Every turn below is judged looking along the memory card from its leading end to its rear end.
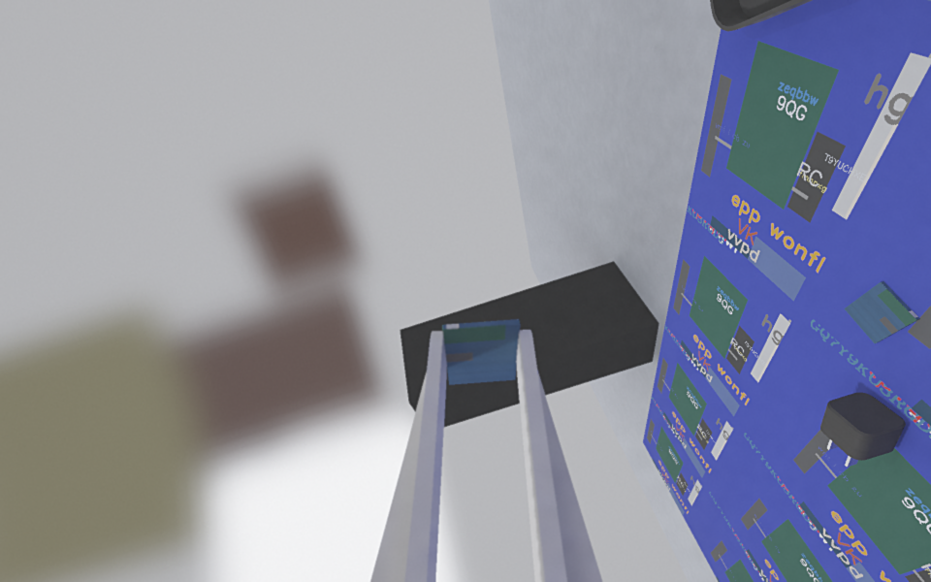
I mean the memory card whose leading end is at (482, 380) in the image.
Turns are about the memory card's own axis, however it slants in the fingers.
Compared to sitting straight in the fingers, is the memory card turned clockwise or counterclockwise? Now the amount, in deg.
clockwise, 4.3°
